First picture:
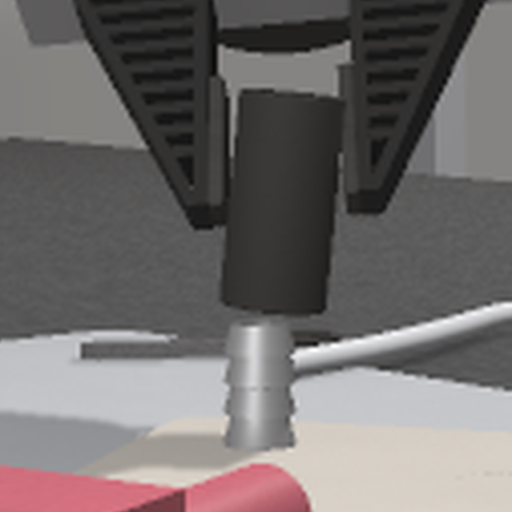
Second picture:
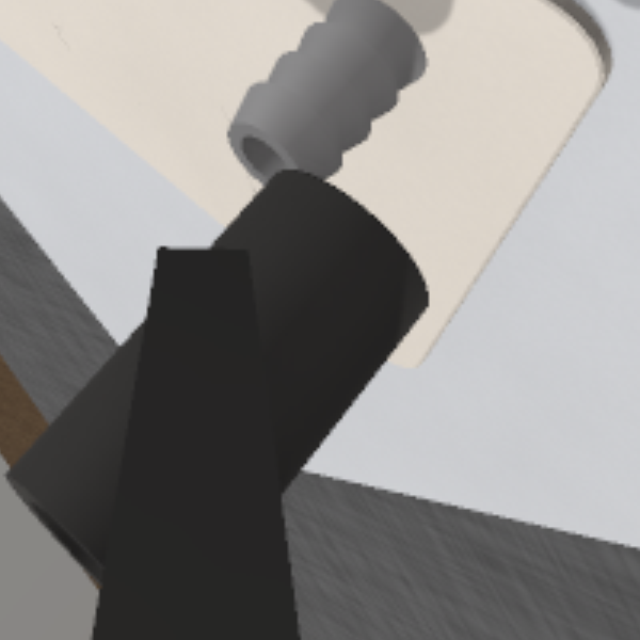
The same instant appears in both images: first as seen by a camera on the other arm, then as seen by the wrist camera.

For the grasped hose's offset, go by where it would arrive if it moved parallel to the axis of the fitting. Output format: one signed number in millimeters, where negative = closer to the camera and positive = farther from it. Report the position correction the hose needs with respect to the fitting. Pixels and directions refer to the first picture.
-10.0

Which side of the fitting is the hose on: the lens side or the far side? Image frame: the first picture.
the far side

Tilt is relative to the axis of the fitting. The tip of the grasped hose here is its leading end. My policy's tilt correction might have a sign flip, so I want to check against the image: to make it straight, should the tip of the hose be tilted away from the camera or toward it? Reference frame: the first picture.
The tip should be tilted toward the camera.

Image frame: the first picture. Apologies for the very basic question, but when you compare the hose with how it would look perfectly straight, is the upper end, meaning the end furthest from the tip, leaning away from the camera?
No
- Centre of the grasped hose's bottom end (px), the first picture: [272, 305]
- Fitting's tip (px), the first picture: [260, 323]
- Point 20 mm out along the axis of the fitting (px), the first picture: [260, 186]
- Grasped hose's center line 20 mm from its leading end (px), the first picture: [285, 175]
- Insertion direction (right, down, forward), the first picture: [0.00, 1.00, -0.03]
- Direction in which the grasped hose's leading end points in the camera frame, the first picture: [-0.10, 1.00, 0.01]
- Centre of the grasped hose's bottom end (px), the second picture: [349, 239]
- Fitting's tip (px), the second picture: [264, 159]
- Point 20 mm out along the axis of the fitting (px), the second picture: [112, 324]
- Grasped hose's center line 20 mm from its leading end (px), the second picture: [193, 426]
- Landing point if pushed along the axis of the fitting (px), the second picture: [359, 228]
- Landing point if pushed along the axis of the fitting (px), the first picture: [272, 314]

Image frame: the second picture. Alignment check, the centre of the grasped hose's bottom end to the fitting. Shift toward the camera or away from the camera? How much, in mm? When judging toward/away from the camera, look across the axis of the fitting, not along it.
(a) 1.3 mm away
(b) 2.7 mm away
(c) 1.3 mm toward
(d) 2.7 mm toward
b

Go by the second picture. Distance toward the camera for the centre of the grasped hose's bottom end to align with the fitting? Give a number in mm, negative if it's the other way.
-2.7

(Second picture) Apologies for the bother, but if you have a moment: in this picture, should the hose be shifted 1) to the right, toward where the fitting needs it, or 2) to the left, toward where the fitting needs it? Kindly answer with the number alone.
2

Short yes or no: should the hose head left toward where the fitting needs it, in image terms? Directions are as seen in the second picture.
Yes
